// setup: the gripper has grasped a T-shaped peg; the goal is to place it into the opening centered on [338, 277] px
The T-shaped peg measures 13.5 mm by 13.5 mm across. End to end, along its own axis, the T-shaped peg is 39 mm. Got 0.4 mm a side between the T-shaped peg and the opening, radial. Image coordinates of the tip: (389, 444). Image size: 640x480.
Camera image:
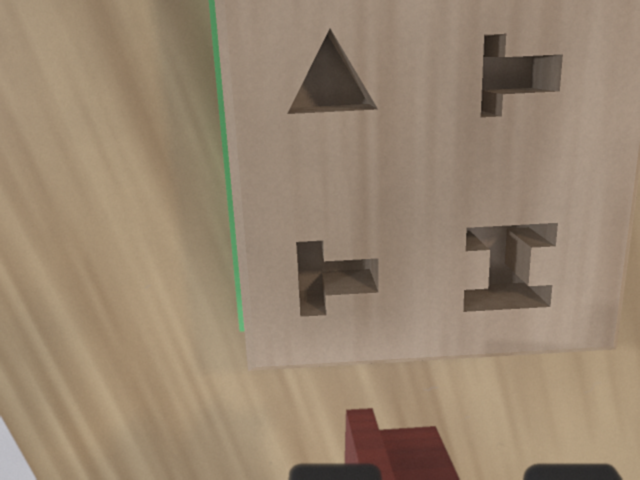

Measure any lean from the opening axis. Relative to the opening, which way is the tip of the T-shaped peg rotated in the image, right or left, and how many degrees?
Left, 3 degrees
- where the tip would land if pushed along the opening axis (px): (368, 362)
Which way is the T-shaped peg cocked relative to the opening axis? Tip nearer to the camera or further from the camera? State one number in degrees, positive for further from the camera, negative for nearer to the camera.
-4
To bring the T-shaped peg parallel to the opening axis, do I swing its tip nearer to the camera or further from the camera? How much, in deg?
further, 4°
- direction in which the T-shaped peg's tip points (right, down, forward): [-0.09, -0.35, 0.93]
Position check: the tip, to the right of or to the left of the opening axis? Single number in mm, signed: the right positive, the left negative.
1.8
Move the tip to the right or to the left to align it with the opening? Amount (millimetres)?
left, 1.8 mm
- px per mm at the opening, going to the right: 5.6
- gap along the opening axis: 23.7 mm
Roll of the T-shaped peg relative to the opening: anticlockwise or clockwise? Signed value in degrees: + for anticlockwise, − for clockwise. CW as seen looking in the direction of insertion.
-2
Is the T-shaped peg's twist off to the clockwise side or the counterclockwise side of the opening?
clockwise
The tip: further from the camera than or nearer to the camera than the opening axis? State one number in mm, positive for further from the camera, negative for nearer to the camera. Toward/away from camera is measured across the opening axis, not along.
18.1
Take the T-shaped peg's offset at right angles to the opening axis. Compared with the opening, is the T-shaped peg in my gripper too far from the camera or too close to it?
It's too far from the camera.
